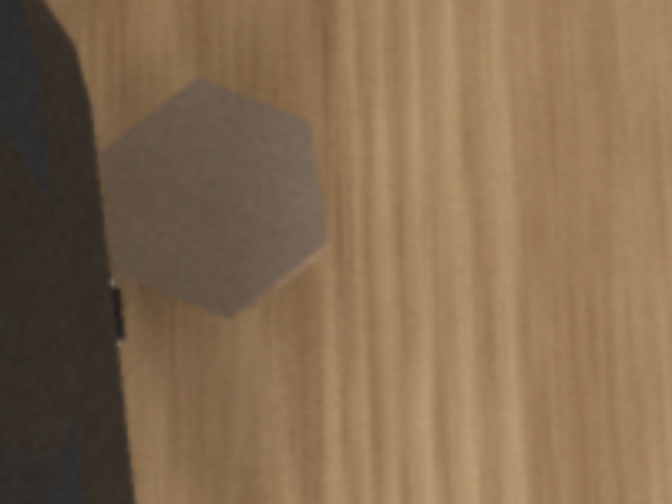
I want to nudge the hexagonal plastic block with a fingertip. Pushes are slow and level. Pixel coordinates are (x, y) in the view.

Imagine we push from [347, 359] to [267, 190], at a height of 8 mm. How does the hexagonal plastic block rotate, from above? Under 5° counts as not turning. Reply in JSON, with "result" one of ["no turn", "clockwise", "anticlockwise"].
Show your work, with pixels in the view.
In the view, it goes mostly up.
The center of mass is at [224, 206]. Projected to the push's height, it's at [230, 211].
The push's line passes right of the center of mass.
Pushing up, right of the center of mass, turns it counterclockwise.
Answer: {"result": "anticlockwise"}
